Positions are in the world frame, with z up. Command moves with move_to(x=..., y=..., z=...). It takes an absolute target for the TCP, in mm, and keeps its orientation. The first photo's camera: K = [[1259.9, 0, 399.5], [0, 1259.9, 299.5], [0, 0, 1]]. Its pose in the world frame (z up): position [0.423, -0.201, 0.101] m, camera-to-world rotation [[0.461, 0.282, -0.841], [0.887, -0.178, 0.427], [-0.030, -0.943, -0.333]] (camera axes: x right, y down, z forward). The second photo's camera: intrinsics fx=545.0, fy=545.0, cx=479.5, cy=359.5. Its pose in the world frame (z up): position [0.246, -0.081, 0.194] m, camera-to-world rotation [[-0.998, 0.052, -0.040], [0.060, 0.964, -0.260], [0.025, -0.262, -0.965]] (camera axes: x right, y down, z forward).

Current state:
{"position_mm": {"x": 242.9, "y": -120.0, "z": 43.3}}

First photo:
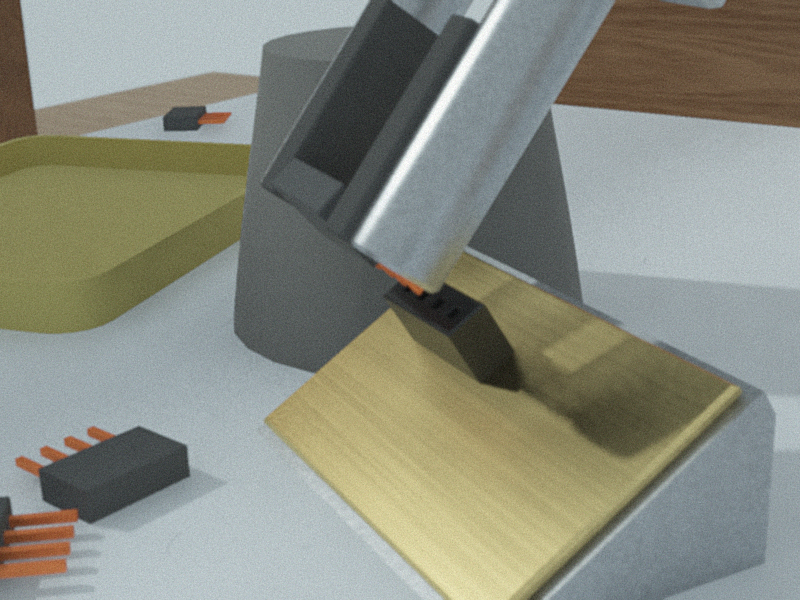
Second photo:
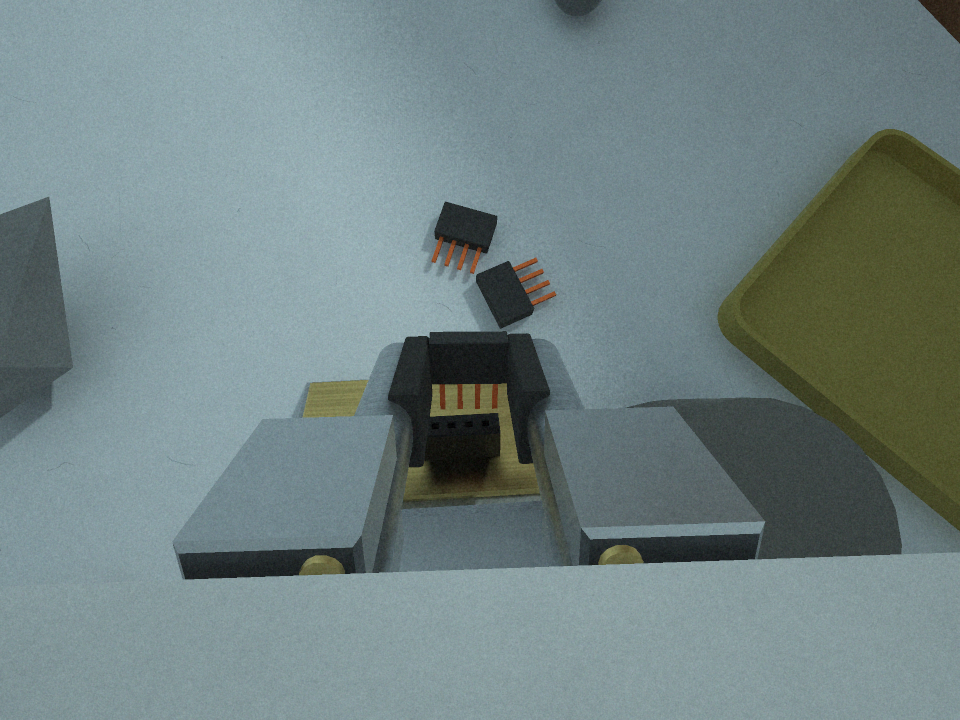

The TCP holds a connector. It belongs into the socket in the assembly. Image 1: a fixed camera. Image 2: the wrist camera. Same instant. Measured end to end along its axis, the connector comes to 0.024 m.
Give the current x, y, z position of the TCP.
{"x": 242.9, "y": -120.0, "z": 43.3}
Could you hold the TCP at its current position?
move_to(x=242.9, y=-120.0, z=43.3)
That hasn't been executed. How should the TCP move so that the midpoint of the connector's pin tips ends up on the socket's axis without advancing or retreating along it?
move_to(x=245.6, y=-118.6, z=44.2)
